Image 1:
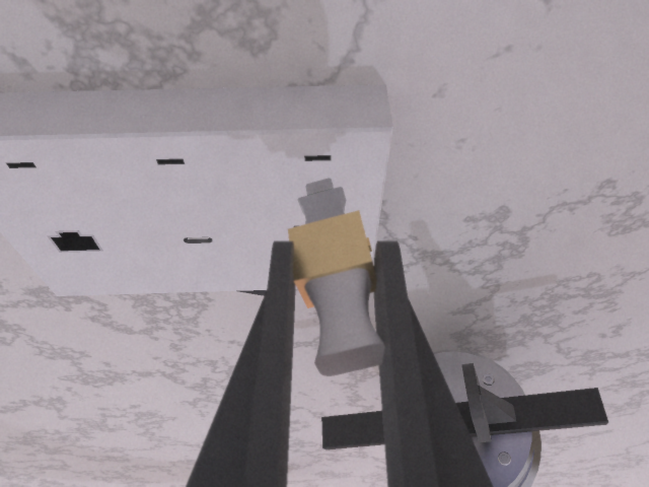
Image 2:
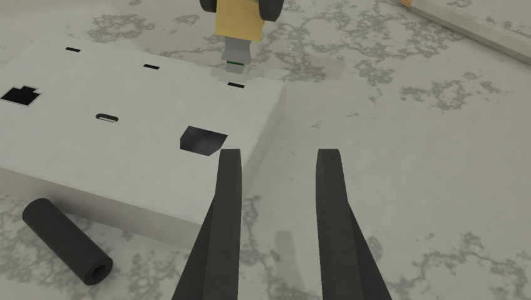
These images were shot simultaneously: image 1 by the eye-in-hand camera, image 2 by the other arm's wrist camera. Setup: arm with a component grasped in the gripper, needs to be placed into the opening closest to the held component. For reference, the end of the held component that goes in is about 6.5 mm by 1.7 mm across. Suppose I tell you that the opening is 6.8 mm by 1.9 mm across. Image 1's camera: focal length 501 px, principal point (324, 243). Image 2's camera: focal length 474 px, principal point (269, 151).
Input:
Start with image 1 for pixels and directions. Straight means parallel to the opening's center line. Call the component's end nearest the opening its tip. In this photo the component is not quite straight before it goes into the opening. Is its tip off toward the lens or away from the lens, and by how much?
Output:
Away from the lens, 5°
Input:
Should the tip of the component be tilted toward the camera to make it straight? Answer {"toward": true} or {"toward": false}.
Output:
{"toward": true}
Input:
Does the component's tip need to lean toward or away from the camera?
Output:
It needs to lean toward the camera.
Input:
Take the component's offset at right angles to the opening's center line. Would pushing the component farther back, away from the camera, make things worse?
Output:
Yes
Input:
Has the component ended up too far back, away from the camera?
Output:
Yes
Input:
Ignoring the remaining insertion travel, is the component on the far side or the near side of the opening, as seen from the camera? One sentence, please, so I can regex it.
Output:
It is on the far side.
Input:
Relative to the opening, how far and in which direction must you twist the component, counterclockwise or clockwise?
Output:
Twist it 13° clockwise.
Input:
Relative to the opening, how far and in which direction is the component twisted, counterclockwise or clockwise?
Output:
It's twisted 13° counterclockwise.
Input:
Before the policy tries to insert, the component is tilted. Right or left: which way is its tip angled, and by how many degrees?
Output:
Left, 6 degrees
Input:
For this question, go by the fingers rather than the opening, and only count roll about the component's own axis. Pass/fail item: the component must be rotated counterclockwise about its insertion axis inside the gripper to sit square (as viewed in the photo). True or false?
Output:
False
